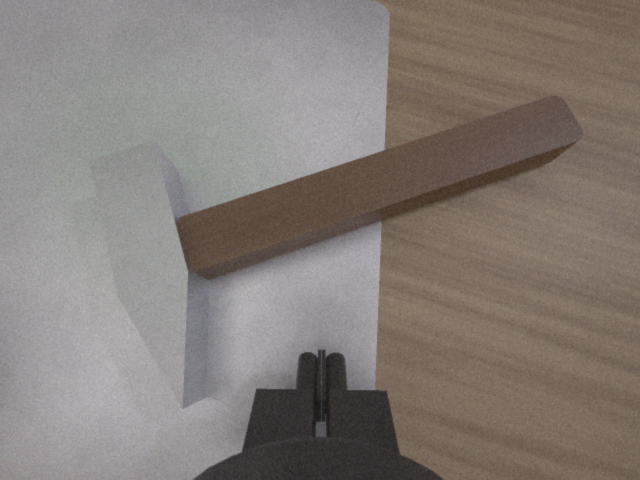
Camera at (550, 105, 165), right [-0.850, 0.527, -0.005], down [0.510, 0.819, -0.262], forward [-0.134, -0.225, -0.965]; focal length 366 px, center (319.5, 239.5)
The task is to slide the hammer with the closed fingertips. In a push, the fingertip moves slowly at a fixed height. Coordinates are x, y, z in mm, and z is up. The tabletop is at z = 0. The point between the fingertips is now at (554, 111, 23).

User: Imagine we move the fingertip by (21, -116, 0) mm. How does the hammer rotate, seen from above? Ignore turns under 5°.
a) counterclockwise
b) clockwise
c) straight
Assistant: a
